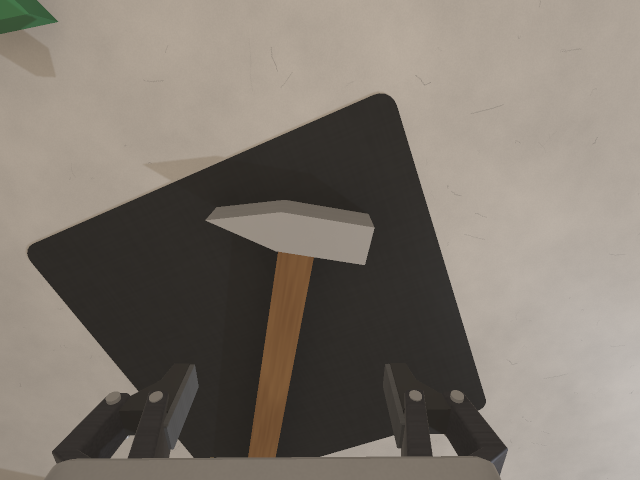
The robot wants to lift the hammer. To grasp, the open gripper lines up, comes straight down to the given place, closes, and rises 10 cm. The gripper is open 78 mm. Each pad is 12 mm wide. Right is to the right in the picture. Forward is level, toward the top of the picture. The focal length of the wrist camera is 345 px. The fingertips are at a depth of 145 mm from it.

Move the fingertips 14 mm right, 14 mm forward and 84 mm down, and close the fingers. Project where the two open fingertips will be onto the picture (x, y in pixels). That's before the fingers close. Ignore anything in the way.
(259, 256) and (383, 256)

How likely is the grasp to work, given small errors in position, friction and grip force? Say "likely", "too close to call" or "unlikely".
unlikely

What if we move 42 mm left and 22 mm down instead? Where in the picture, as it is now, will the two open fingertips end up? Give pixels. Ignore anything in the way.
(122, 340) and (286, 340)

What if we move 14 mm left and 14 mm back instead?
(168, 400) and (348, 399)
